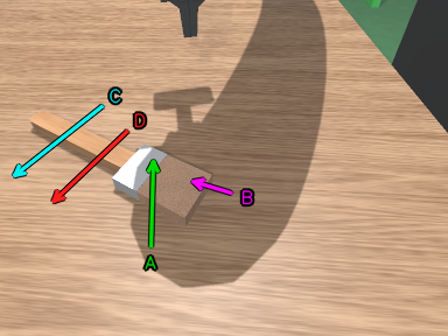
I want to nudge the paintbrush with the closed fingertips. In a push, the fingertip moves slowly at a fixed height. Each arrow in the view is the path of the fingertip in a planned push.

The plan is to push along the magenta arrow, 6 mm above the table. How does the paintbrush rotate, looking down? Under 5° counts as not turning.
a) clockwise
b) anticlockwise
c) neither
c
